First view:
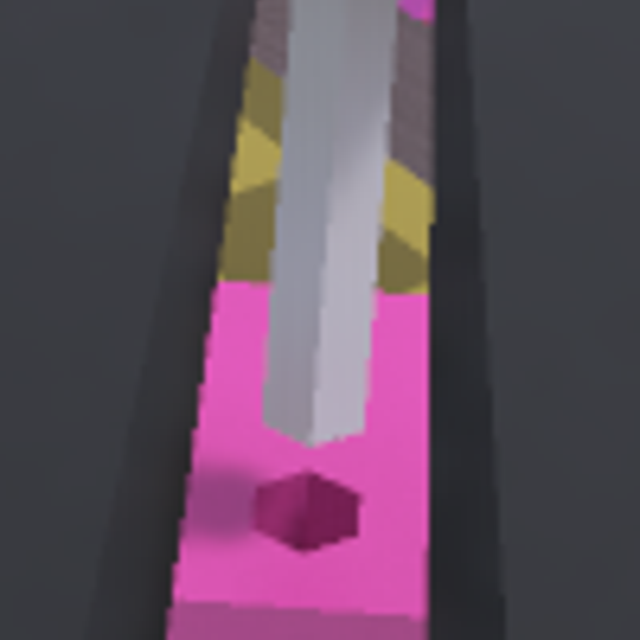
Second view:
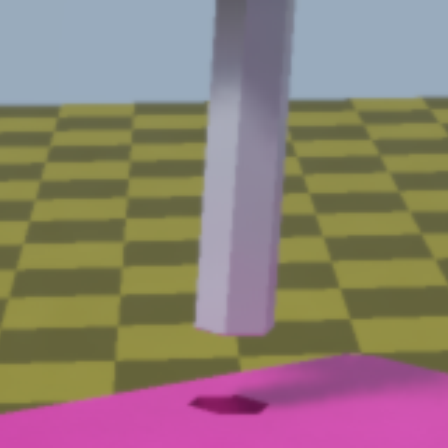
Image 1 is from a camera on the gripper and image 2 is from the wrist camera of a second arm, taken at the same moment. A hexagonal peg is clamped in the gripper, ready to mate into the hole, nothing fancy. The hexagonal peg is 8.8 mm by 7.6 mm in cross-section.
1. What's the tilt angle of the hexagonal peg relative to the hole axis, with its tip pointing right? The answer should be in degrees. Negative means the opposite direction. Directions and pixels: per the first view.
-0.1

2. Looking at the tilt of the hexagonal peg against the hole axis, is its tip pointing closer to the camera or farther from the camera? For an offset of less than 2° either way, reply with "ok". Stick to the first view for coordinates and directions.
ok

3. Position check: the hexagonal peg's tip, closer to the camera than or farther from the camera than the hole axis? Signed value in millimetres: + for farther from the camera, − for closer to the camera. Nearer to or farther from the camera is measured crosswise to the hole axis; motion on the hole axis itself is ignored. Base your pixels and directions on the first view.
0.0
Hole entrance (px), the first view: (306, 510)
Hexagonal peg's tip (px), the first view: (313, 410)
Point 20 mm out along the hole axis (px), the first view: (324, 265)
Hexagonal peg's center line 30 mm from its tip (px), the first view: (342, 34)
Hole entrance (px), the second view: (229, 404)
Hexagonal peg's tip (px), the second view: (234, 329)
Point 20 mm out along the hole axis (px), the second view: (241, 219)
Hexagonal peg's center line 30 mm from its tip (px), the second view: (252, 49)
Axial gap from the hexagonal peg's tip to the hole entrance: 8.2 mm
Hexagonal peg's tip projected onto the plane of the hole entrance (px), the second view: (229, 404)
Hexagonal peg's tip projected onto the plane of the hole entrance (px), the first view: (305, 510)

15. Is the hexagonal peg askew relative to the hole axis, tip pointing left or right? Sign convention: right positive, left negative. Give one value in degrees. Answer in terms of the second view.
0.2
